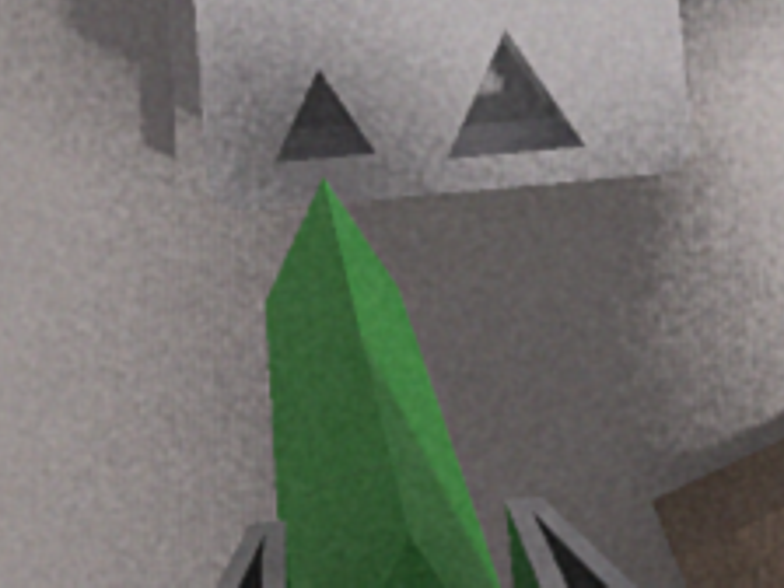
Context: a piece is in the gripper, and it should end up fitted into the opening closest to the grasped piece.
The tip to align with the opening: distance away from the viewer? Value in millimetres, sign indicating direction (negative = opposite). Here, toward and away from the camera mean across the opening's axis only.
-1

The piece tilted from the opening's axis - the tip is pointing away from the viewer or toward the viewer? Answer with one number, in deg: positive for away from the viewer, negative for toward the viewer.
-2

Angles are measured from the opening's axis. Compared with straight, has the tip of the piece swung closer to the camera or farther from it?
closer

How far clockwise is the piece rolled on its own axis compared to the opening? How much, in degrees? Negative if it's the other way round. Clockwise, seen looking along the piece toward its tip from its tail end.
0

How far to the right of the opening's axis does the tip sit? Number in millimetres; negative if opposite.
-3

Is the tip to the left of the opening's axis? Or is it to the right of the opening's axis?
Left
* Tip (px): (328, 255)
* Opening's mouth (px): (323, 127)
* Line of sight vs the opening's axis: 17°

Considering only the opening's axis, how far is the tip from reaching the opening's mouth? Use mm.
Unclear at this size: probably 57 to 81 mm. A closer look would help.
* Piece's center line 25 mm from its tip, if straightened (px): (340, 334)
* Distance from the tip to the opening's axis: 3 mm
